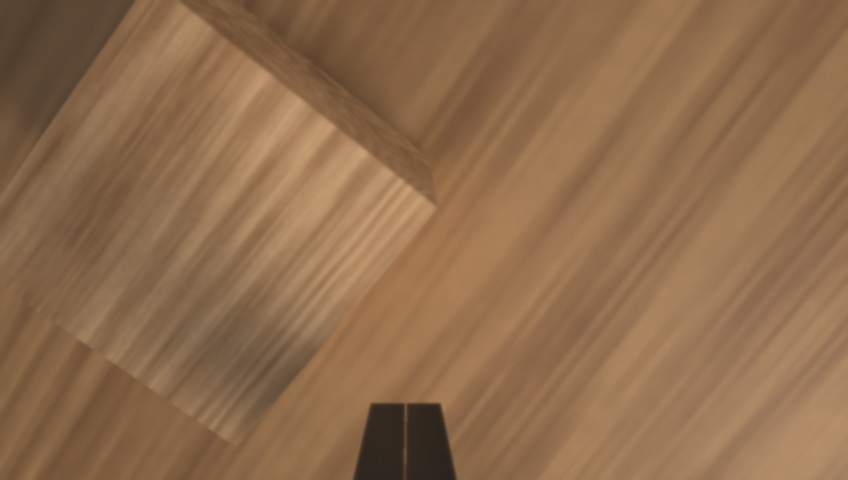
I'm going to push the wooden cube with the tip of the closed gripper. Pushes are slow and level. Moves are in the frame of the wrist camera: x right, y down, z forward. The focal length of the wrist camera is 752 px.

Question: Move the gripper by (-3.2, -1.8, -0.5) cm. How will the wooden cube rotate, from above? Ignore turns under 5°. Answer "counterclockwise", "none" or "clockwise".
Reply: clockwise

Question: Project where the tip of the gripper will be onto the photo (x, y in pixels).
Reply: (202, 334)

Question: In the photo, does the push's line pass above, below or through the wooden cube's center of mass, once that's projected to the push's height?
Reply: Below it
